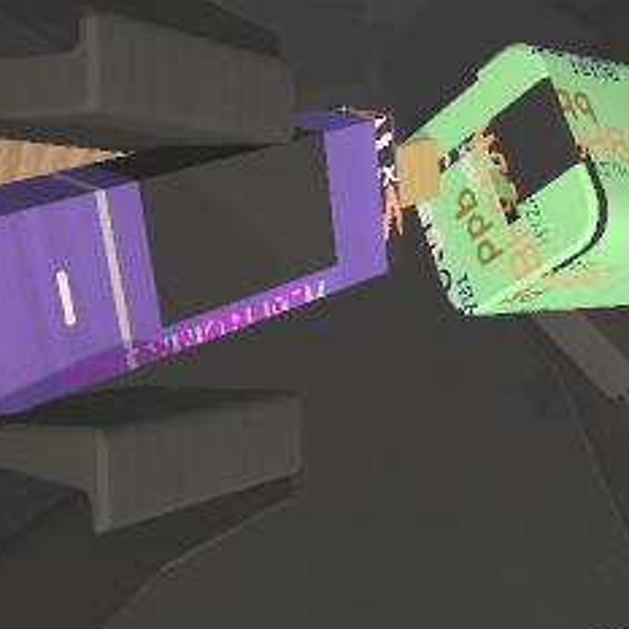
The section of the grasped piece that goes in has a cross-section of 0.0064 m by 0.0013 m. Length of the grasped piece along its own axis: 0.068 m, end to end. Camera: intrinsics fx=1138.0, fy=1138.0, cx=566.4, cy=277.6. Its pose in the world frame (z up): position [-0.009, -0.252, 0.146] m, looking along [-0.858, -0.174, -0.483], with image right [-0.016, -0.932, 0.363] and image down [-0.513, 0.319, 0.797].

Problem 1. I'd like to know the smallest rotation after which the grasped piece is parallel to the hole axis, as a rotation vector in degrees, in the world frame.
[-7, 9, -11]
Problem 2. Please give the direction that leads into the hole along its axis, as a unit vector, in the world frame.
[-0.66, -0.74, -0.15]
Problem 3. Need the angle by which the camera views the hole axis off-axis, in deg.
43°
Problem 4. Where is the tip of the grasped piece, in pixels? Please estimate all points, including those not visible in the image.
(434, 165)
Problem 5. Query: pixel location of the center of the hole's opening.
(502, 192)
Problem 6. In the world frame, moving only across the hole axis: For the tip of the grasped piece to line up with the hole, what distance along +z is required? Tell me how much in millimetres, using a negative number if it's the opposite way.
1
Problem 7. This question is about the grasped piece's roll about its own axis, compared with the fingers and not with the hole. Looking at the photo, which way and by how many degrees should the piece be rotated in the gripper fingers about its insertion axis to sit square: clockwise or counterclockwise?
counterclockwise, 14°
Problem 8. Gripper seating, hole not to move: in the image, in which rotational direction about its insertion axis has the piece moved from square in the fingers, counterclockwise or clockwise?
Clockwise
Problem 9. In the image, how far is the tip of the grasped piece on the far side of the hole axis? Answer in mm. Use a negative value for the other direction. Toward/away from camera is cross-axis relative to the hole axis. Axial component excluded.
-1
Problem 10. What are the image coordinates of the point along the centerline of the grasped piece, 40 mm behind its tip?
(78, 275)
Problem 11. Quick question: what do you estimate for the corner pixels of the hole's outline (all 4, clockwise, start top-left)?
(486, 169), (498, 160), (519, 216), (507, 225)
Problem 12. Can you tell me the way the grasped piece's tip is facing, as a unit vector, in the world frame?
[-0.46, -0.82, -0.34]
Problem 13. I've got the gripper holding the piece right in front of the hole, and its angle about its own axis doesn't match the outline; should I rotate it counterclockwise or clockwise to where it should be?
Rotate it 39° counterclockwise.
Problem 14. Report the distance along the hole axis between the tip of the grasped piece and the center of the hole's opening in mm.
12 mm
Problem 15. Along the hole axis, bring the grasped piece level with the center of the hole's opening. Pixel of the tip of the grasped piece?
(508, 170)
